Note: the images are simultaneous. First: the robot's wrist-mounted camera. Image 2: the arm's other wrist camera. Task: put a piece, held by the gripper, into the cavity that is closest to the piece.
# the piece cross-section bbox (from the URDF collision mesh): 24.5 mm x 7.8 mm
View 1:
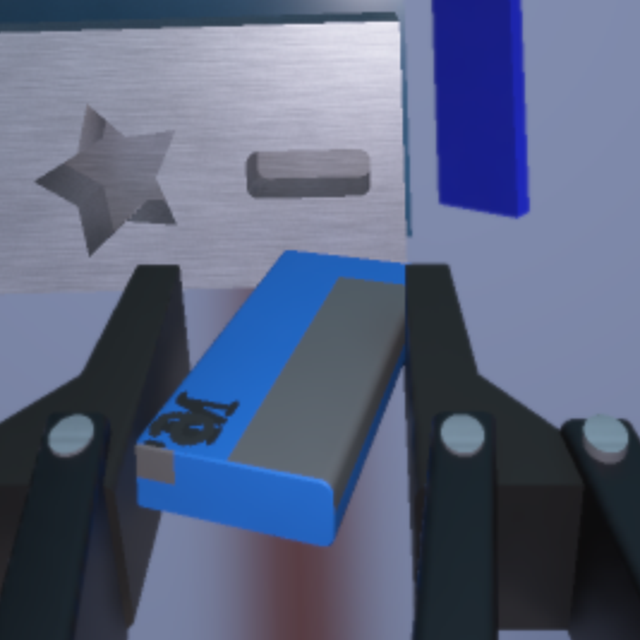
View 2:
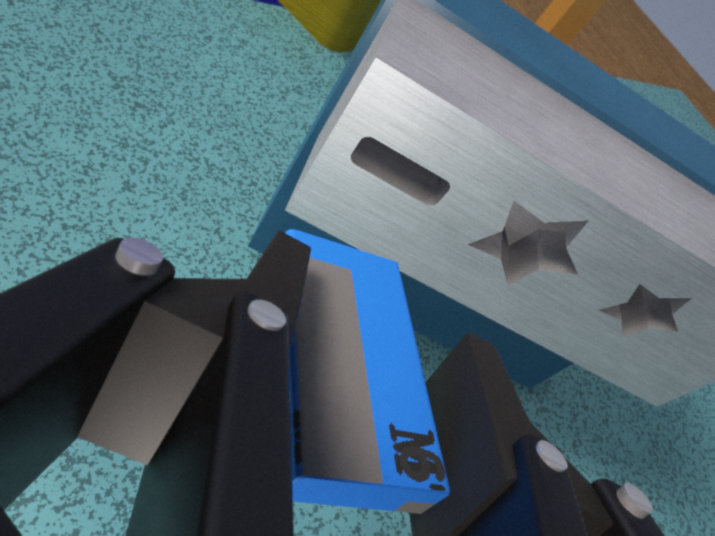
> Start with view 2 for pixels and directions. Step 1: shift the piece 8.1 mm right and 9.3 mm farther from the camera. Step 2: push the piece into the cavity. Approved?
No. Tilt the piece's rear end 18° left and 4° farther from the camera, pivoting on its tip. Then make that move, and push it straight in.
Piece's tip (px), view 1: (352, 279)
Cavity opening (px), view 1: (308, 174)
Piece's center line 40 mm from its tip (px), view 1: (252, 453)
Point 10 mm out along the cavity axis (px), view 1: (304, 186)
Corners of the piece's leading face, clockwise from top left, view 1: (281, 248), (426, 265), (427, 311), (283, 292)
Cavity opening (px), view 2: (400, 172)
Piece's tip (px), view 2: (337, 258)
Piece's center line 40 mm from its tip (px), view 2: (362, 452)
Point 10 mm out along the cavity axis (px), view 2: (394, 196)
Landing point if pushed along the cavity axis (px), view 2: (377, 134)
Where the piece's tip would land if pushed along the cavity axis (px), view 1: (358, 203)
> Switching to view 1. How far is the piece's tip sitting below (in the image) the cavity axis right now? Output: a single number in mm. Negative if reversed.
+6.2
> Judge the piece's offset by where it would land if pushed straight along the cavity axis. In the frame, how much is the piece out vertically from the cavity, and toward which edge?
6.2 mm, toward the bottom edge
